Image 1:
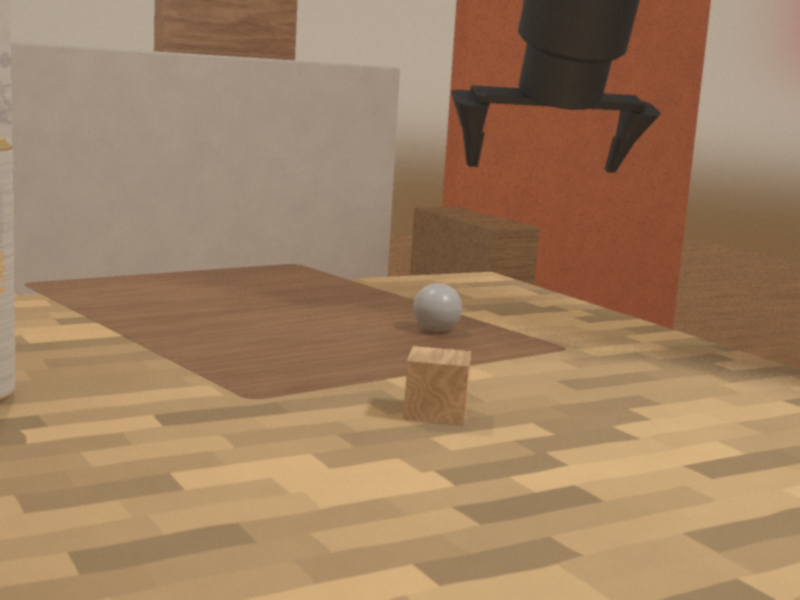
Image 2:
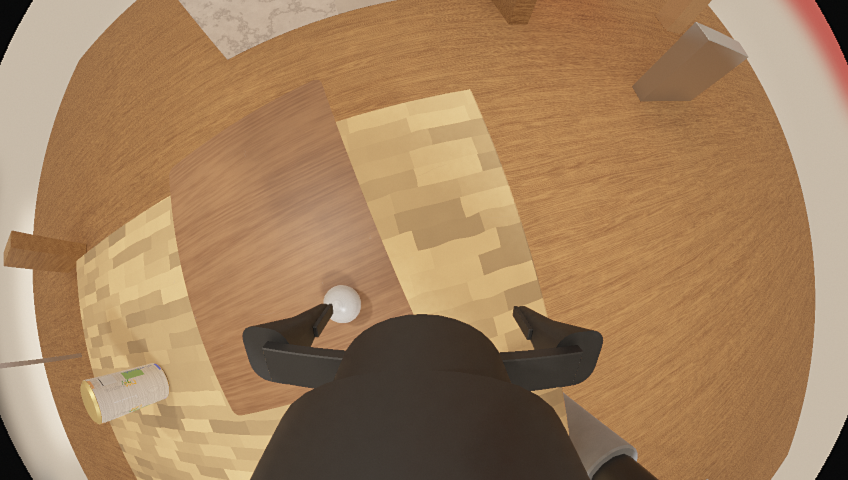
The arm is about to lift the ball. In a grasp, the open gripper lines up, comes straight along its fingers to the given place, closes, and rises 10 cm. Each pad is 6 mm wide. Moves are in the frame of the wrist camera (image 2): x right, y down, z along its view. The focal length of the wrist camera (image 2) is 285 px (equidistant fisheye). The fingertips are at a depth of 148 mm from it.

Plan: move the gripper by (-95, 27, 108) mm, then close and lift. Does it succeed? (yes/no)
no

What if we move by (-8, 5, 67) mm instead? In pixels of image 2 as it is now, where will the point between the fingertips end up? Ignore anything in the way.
(412, 297)

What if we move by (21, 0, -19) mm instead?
(467, 321)

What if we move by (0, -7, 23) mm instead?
(423, 291)

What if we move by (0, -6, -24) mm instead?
(422, 312)

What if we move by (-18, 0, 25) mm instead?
(394, 301)

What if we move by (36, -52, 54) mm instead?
(473, 220)

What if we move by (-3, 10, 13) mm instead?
(418, 322)

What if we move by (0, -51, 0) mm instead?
(423, 214)
